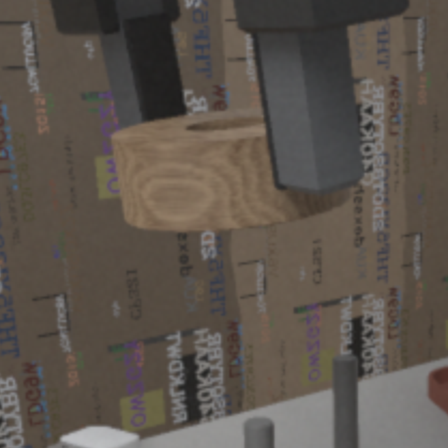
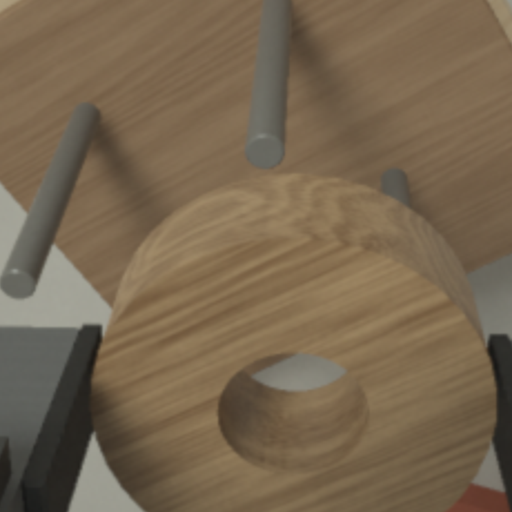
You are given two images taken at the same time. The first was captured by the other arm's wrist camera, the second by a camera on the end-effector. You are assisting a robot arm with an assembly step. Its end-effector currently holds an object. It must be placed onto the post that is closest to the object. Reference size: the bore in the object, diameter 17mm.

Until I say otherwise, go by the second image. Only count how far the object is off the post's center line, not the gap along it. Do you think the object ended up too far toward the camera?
No
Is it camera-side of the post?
No.
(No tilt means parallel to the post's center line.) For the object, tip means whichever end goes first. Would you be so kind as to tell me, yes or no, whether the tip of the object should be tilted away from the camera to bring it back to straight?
No
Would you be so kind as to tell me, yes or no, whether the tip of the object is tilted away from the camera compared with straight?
Yes
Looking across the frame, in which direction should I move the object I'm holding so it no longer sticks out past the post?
To the left.
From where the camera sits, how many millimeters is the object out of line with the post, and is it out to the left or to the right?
5.7 mm, to the right
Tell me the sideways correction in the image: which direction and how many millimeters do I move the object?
Left, 5.7 mm
